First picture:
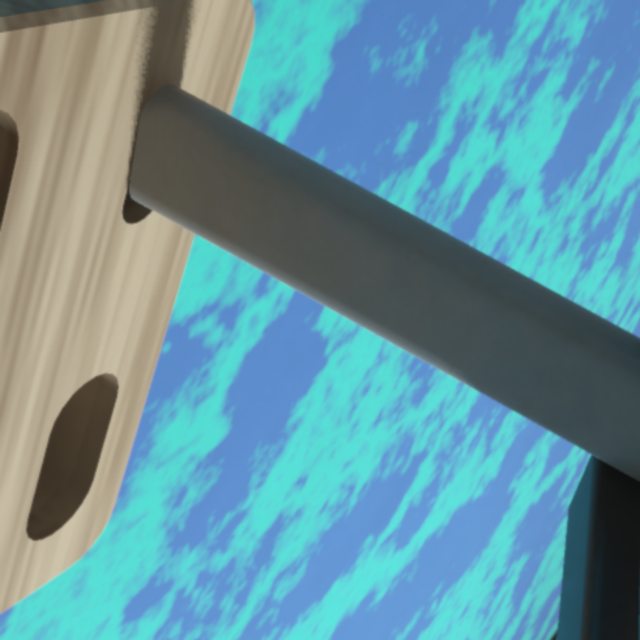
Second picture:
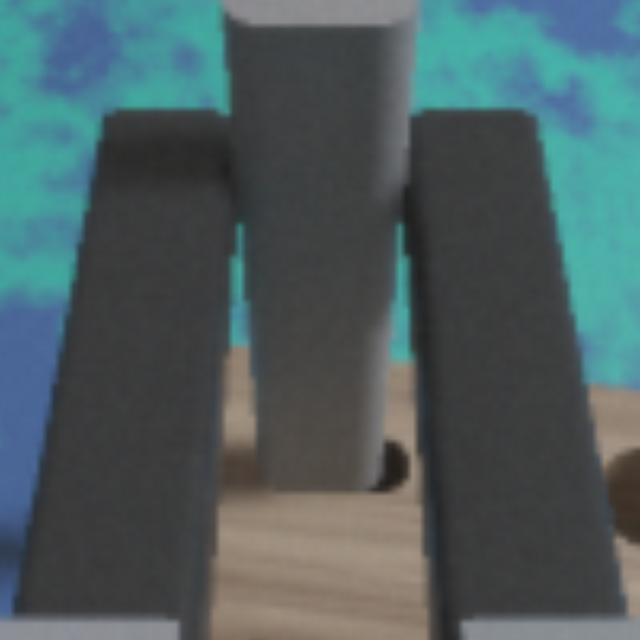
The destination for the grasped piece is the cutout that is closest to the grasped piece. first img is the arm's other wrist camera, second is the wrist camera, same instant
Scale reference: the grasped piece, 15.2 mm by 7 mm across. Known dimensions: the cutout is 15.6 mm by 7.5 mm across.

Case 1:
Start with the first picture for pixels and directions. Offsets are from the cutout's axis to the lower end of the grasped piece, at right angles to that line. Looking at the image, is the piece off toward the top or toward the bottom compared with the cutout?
It's off toward the top of the image.
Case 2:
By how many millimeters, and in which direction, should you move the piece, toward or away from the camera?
2.7 mm away from the camera
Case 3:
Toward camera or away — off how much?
2.7 mm toward the camera.
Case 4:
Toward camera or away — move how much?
2.7 mm away from the camera.
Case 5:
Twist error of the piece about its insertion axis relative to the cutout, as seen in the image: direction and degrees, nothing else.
counterclockwise 7°
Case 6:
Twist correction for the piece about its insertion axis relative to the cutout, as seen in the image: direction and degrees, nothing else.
clockwise 7°
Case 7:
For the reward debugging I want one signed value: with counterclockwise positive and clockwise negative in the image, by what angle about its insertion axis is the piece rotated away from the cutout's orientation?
7°
